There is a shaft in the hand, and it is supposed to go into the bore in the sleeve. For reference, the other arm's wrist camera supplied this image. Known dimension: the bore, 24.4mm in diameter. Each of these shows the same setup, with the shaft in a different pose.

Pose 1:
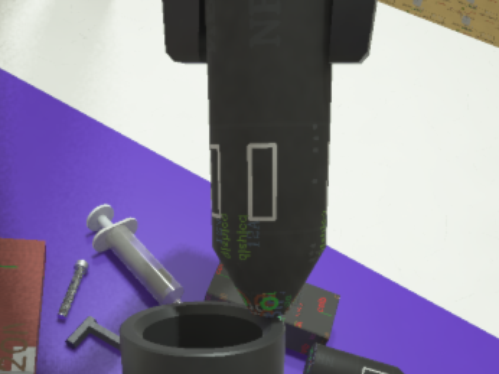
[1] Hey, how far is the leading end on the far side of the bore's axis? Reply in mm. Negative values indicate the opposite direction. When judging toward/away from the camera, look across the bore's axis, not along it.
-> 7.8
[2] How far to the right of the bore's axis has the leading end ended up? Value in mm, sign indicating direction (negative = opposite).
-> 13.7
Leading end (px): [268, 311]

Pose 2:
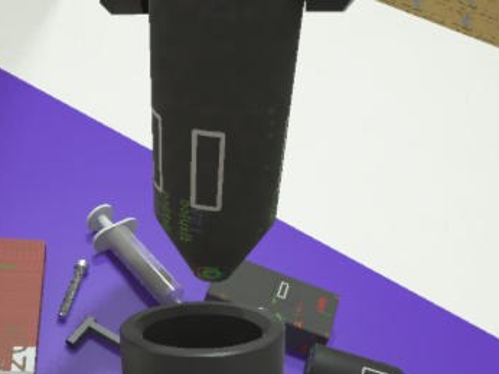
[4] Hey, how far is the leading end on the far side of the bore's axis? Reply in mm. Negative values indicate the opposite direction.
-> 6.6
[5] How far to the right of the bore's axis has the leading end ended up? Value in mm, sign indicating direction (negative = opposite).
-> 2.1
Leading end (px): [212, 270]

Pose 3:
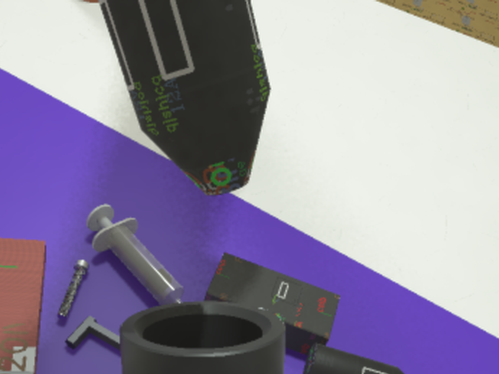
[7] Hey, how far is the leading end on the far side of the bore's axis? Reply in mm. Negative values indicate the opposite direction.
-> -1.5
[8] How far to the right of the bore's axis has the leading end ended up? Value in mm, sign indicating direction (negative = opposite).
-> 4.9
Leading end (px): [227, 187]

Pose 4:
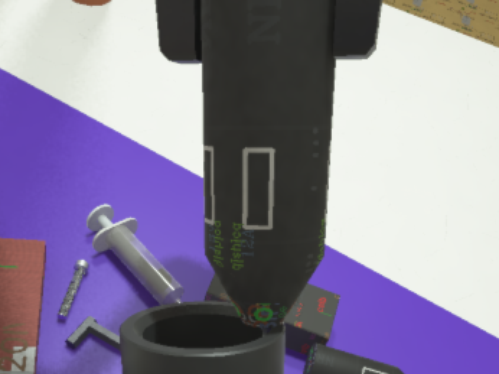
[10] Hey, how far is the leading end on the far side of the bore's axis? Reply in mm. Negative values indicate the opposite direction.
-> 1.6
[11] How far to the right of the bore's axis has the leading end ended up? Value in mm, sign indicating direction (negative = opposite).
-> 12.2
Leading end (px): [262, 321]
